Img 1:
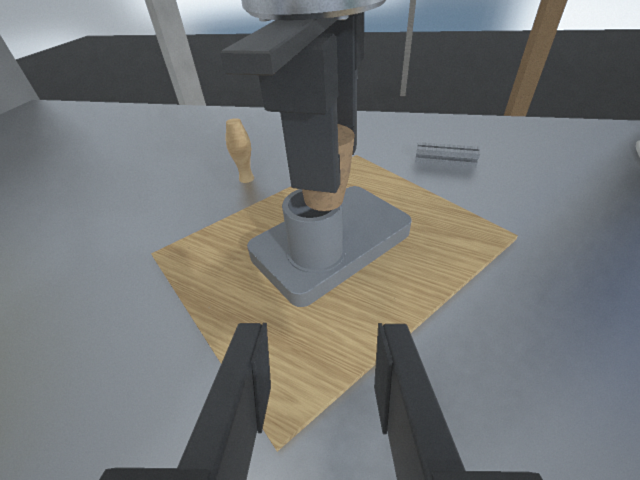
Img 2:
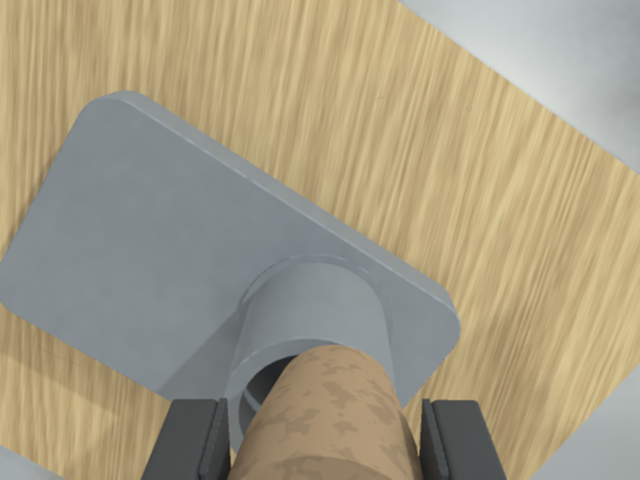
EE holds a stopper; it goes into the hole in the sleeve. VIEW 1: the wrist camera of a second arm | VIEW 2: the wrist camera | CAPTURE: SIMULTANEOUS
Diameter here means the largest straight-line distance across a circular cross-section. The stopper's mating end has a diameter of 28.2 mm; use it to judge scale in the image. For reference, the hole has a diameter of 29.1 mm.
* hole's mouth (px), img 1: (312, 202)
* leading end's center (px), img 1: (323, 199)
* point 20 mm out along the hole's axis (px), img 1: (309, 174)
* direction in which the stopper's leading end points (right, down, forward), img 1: [0.00, 0.76, 0.65]
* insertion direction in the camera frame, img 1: [0.05, 0.73, 0.68]
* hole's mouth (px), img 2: (309, 417)
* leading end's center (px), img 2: (335, 398)
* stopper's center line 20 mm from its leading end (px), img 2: (329, 465)
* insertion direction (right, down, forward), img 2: [0.02, -0.33, 0.94]
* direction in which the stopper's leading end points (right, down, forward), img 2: [0.07, -0.28, 0.96]
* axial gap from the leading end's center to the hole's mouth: 7.7 mm
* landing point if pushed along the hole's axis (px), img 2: (335, 377)
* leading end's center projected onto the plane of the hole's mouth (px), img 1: (324, 210)
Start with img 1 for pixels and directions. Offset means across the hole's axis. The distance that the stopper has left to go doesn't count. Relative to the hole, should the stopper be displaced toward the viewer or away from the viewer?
Away from the viewer
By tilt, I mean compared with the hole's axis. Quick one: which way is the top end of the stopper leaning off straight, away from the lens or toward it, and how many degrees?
Away from the lens, 2°
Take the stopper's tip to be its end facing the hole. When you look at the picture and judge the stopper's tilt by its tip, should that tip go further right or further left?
The tip should go further right.
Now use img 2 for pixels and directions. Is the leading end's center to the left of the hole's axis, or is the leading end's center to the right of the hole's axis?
right
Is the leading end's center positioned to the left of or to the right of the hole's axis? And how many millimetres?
right, 4.9 mm
